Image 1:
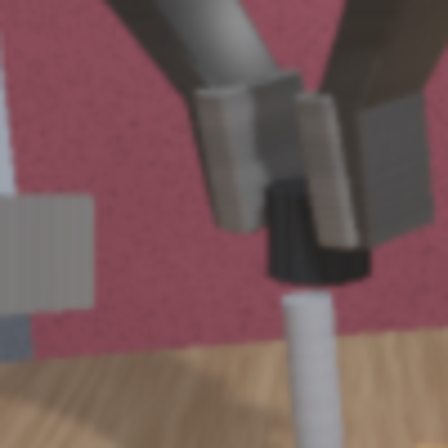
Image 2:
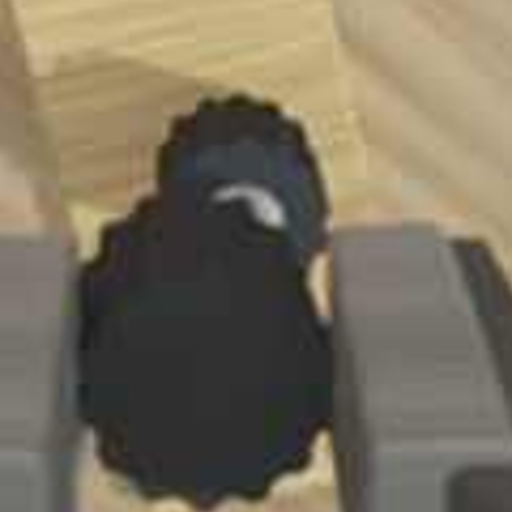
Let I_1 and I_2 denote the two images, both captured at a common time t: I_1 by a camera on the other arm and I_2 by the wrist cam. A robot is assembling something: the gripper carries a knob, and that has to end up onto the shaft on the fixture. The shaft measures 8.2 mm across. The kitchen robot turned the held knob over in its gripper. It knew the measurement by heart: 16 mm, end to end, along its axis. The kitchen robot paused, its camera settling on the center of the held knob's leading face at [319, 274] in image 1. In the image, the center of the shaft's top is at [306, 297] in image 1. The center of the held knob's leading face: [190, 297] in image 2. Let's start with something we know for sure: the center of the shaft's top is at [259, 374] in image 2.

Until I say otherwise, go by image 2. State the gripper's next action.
Swing the knob's tail end 4 degrees left, pivoting on its leading end. Shift the knob 5.0 mm right and 7.9 mm away from the camera. Then guide it straight on.
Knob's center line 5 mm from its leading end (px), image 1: [319, 245]
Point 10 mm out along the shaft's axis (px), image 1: [302, 239]
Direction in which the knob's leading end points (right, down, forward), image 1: [-0.01, 0.98, 0.21]
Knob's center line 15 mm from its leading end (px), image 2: [208, 385]
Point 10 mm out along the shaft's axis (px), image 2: [267, 439]
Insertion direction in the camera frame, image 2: [0.03, -0.21, 0.98]
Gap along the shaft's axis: 1.8 mm
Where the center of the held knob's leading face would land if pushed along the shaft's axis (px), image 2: [190, 287]
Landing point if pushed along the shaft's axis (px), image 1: [320, 284]
